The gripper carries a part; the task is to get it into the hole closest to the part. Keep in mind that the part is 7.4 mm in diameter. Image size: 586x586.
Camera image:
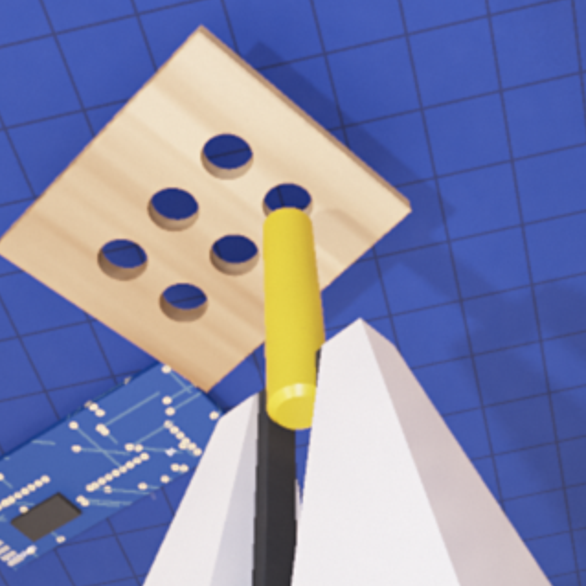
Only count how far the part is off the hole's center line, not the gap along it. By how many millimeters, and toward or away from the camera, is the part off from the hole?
1 mm toward the camera.
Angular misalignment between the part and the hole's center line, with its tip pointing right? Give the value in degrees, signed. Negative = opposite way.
-2.8
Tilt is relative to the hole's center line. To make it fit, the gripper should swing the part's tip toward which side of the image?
Right
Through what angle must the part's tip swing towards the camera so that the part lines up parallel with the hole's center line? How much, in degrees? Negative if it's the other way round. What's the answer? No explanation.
-7.4
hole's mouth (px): [287, 205]
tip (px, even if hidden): [287, 224]
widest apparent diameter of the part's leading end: 38 px
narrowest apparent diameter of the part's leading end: 29 px
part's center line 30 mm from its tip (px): [299, 394]
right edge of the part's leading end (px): [306, 223]
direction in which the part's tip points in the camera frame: [-0.09, -0.50, 0.86]
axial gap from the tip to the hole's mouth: 7 mm
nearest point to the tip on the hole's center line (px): [287, 231]
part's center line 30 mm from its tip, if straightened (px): [286, 369]
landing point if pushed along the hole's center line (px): [287, 198]
